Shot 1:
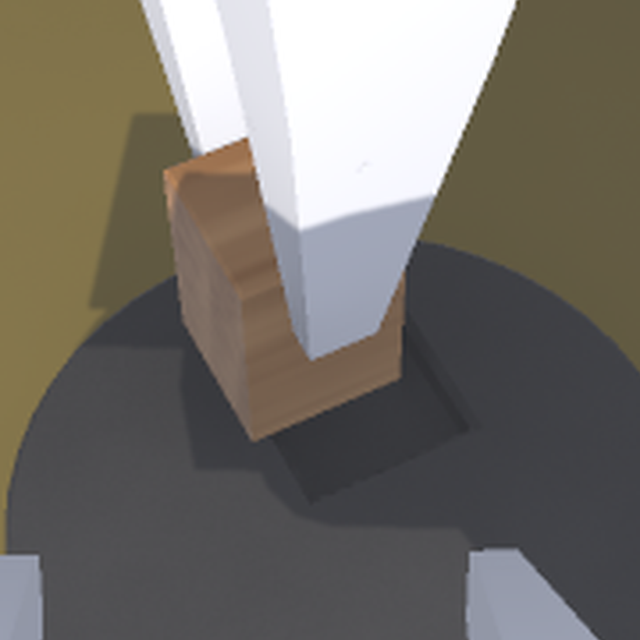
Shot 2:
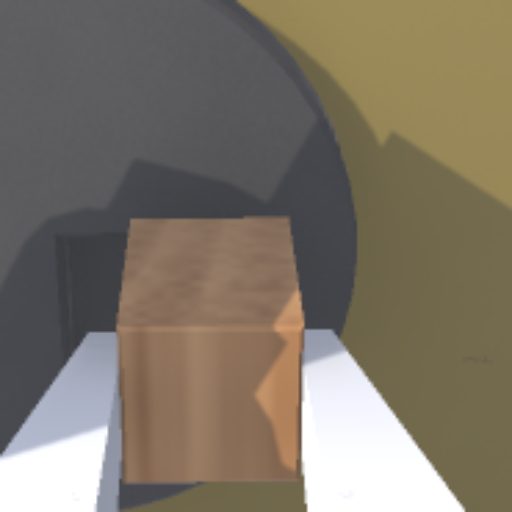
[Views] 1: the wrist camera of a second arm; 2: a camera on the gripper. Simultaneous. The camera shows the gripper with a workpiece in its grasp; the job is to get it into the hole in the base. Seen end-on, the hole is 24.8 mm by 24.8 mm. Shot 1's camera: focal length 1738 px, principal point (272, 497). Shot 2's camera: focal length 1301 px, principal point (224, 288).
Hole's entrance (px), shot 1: (352, 392)
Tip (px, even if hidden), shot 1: (290, 351)
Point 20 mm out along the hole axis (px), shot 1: (354, 311)
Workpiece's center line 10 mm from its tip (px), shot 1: (288, 311)
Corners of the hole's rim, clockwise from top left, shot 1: (237, 361), (389, 297), (471, 424), (314, 493)
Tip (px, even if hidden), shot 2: (210, 287)
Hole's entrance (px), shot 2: (148, 314)
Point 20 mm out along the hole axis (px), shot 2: (143, 380)
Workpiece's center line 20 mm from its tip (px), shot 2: (210, 351)
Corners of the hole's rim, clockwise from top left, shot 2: (63, 241), (229, 240), (228, 383), (72, 384)
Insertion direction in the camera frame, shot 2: [-0.01, -0.44, 0.90]
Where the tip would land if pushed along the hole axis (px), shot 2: (210, 283)
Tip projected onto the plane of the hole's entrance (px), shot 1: (290, 357)

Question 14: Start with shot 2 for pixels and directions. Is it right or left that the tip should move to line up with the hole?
Left

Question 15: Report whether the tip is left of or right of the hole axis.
Right

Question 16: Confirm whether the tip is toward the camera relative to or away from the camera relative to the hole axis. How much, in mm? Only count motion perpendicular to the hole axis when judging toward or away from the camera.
5.7 mm toward

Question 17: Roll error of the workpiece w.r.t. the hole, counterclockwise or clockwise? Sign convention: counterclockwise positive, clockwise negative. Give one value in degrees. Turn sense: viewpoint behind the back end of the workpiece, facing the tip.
0

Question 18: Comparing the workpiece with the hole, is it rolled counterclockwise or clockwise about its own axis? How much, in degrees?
0°

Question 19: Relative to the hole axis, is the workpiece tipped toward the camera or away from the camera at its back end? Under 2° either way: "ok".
ok
